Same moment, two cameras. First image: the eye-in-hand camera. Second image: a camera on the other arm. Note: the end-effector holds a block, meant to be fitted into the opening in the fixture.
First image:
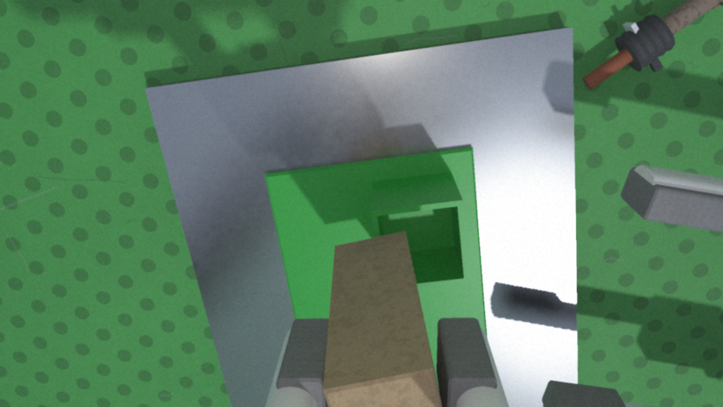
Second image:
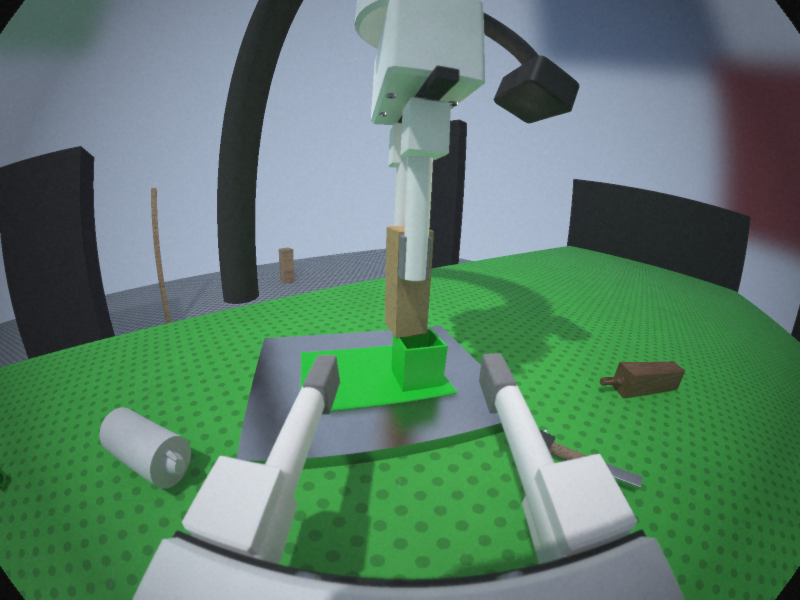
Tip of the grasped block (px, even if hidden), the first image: [377, 268]
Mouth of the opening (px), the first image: [421, 247]
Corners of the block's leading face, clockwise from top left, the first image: [337, 246], [403, 232], [416, 290], [352, 303]
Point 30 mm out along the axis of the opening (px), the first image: [429, 300]
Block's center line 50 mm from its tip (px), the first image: [386, 383]
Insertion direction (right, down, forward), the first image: [0.02, -0.35, 0.94]
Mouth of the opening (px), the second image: [419, 338]
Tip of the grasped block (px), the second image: [405, 328]
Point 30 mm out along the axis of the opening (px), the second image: [422, 289]
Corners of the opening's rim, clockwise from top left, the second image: [395, 332], [429, 329], [444, 345], [407, 349]
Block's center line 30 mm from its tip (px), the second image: [407, 282]
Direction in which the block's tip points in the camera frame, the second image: [-0.03, 0.93, 0.36]
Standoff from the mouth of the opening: 1 mm
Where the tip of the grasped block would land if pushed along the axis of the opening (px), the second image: [405, 330]
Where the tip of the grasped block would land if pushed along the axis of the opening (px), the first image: [377, 267]

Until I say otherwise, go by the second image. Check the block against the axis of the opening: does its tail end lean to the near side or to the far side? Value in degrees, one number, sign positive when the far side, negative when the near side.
-3

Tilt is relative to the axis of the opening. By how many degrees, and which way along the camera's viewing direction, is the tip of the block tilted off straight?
3° away from the camera

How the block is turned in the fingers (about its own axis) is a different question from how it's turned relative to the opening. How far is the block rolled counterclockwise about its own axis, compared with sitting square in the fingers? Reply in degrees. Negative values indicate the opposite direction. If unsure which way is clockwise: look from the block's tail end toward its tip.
11

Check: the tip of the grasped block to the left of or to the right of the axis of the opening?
Left

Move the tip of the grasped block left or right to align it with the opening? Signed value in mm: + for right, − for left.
9

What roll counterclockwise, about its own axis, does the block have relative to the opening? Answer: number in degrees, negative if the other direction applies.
5

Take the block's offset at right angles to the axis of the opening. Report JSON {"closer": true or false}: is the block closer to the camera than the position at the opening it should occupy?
{"closer": false}

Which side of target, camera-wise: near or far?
Far.

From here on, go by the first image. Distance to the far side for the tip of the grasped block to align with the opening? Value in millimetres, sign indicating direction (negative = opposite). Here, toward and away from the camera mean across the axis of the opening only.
-5

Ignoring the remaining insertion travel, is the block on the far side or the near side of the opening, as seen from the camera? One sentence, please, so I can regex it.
It is on the far side.
